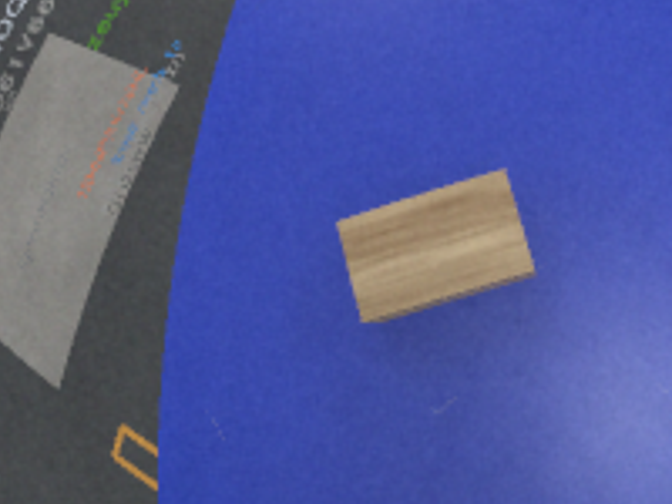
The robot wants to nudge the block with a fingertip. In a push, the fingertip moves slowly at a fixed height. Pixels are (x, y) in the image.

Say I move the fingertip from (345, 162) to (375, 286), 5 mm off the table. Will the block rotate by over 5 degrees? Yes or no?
Yes
